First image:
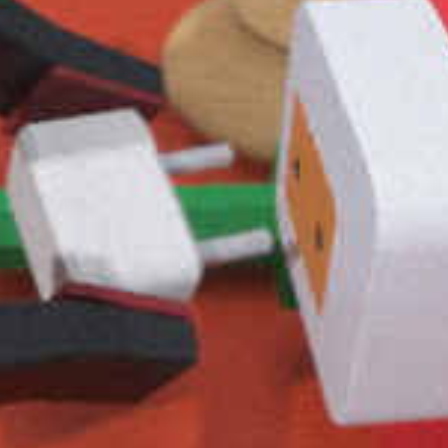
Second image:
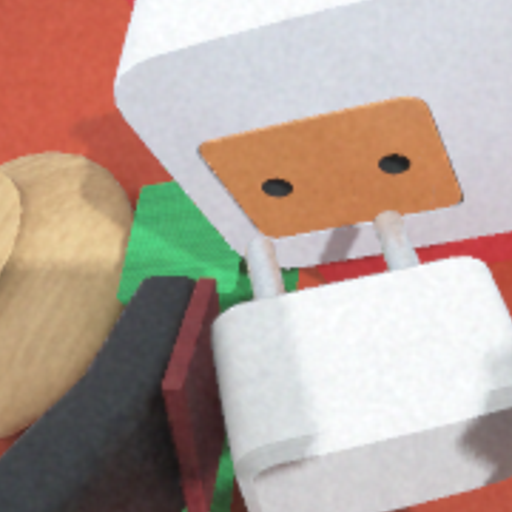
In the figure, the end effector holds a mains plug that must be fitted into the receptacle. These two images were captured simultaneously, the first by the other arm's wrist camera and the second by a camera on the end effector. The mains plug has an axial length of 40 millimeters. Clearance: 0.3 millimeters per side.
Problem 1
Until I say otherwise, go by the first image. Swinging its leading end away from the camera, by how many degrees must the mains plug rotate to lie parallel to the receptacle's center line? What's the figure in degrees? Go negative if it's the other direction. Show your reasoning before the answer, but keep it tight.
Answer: If it were straight, the mains plug would be seen about 80° from end-on
It's seen about 64° from end-on
Its tail end leans 80 - 64 = 16° towards the camera, so its leading end points away from the camera
Answer: -16

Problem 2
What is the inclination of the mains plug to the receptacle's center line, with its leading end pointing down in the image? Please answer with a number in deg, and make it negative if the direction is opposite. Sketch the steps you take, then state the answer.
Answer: Leading end at (248, 196)
30 mm back along its center line: (94, 225)
If it were straight, that would be at (84, 206)
The difference has a component of 20.1 px down in the image
At about 5.62 px/mm, that's 20.1 / 5.62 = 3.6 mm
Its tail end leans asin(3.6 / 30) = 7° that way, so its leading end points up in the image
Answer: -7

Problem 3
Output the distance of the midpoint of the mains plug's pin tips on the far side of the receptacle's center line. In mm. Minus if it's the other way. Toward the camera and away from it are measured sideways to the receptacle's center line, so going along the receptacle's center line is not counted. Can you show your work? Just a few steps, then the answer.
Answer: The first image: leading end at (248, 196), receptacle at (307, 202)
The second image: leading end at (322, 232), receptacle at (334, 176)
Let g be the gap along the axis, d the offset away from the first image's camera, and s the offset downward in the first image
s ≈ -1.8 mm
In the first image it looks 10.6 mm out along the axis: 0.98 g + 0.22 d = 10.6
In the second image it looks -1.6 mm across the axis (right is positive): -0.46 d + 0.89 s = -1.6
Solving: g = 10.8 mm, d = 0.0 mm
Answer: 0.0

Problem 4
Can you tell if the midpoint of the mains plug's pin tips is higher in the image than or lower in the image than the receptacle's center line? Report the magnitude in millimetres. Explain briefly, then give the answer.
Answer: Leading end at (248, 196), receptacle at (307, 202)
Gap along the axis ≈ 10.9 mm
Pushed straight in, it lands at (306, 192)
Its miss has a component of 9.8 px up in the image
Scale that way ≈ 5.43 px/mm
Offset = 9.8 / 5.43 = 1.8 mm
Answer: 1.8 mm higher

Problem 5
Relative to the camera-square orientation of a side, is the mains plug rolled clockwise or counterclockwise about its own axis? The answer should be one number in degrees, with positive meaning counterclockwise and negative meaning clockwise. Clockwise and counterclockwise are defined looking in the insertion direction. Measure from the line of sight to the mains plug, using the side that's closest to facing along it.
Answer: +28

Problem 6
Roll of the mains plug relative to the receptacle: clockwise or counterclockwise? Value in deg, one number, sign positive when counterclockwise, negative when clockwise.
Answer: -17

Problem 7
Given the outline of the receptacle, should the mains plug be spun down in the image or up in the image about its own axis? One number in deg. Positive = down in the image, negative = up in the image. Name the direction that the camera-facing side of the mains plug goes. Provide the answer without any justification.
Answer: -17
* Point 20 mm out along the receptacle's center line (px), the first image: (199, 209)
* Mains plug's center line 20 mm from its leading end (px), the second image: (355, 339)
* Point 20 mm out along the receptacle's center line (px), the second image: (332, 290)
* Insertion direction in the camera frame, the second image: [-0.01, -0.85, 0.52]
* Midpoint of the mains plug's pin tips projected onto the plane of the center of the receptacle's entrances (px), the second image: (324, 172)

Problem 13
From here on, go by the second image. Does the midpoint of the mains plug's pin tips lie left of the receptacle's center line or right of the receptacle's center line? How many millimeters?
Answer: 1.6 mm left

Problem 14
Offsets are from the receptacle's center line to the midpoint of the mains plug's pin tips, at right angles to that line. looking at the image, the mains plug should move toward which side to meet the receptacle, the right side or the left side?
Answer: the right side
